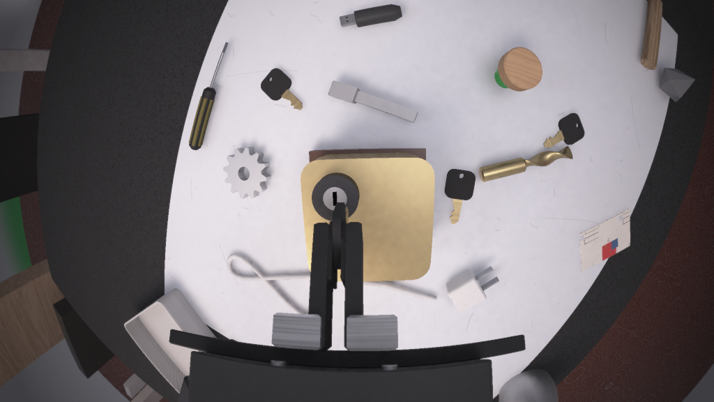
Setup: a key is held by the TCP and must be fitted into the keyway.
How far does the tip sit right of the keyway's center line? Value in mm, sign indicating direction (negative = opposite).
8
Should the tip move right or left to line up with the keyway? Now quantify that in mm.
Left, 8 mm
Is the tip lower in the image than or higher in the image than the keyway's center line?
Lower
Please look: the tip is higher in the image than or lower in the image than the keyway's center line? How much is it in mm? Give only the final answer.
Lower, 1 mm
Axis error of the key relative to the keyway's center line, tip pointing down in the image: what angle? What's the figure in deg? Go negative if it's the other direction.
0
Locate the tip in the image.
(346, 211)
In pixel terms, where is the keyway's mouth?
(334, 198)
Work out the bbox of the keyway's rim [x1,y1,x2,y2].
[332, 191, 337, 206]
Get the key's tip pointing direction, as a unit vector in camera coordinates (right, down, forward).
[0.04, -0.25, 0.97]
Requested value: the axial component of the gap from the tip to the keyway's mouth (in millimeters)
22 mm
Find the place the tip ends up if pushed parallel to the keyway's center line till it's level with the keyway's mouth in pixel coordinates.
(349, 201)
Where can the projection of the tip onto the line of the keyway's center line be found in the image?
(329, 208)
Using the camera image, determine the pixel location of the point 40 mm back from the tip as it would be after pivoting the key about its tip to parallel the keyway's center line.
(337, 242)
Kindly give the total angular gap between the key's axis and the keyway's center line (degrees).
0°
